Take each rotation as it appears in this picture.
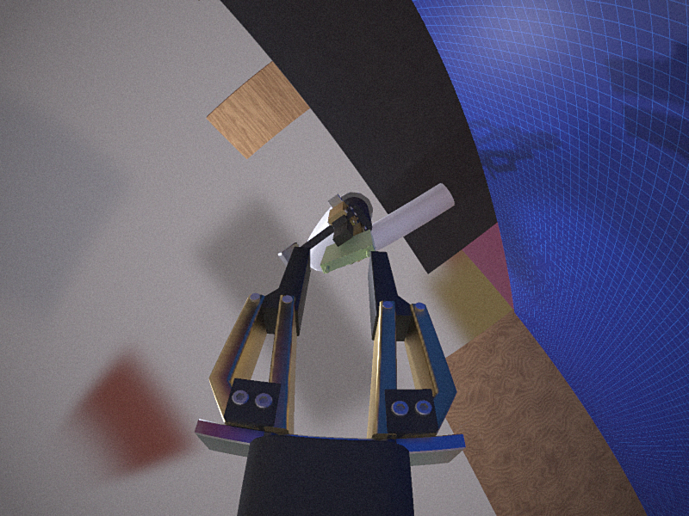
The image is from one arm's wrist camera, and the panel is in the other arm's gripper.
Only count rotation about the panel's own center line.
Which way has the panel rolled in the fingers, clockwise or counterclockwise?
clockwise
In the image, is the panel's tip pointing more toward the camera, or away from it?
toward
